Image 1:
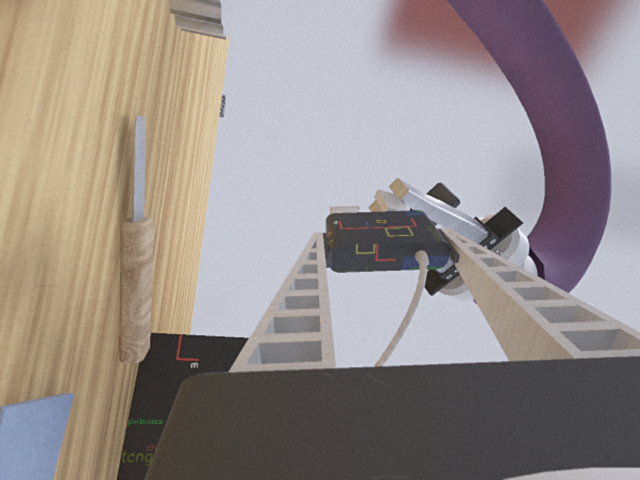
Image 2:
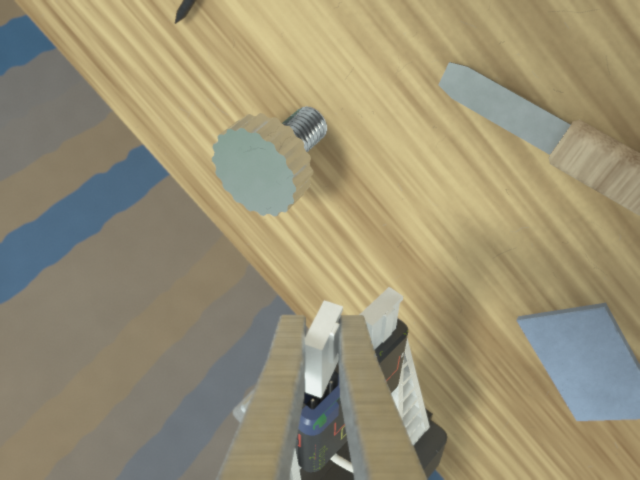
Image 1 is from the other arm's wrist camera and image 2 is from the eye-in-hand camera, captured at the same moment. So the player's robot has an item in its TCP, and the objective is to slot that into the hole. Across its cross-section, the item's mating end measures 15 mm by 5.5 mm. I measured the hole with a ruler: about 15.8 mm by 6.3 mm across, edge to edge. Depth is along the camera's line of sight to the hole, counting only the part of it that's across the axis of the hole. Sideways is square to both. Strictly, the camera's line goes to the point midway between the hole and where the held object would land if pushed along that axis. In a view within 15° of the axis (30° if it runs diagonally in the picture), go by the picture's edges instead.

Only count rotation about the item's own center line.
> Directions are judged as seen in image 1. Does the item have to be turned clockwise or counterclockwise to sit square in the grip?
clockwise
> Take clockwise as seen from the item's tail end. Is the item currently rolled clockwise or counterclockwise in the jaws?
clockwise
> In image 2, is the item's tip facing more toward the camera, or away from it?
away
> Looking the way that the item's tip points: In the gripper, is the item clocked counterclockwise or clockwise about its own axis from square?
clockwise
